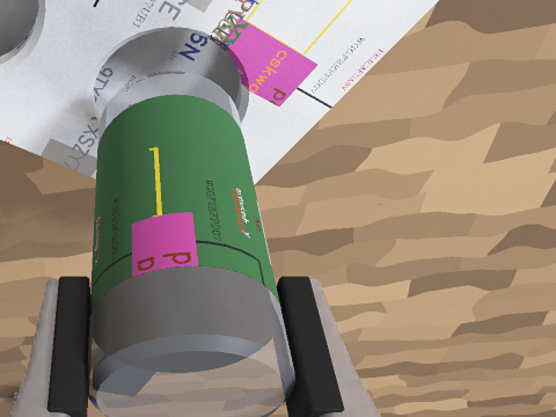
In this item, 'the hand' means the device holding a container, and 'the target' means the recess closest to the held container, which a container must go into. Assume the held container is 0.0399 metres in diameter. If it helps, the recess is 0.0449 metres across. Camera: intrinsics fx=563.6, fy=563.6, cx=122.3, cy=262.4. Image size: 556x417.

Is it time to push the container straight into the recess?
Yes. It's lined up and straight, so slide it straight in.

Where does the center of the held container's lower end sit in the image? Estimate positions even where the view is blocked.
(168, 130)

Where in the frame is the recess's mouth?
(167, 104)

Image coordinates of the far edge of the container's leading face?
(172, 177)

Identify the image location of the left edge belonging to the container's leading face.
(106, 136)

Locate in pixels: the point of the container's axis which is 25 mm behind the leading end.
(173, 189)

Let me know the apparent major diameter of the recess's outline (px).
150 px

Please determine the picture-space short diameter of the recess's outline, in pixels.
127 px

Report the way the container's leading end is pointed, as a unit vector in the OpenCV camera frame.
[0.00, -0.77, 0.64]

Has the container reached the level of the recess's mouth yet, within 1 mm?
no

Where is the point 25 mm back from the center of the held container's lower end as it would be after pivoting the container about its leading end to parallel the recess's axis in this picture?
(173, 190)

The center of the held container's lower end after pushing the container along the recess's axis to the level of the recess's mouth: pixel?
(166, 103)

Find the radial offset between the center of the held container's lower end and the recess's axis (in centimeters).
0.1 cm
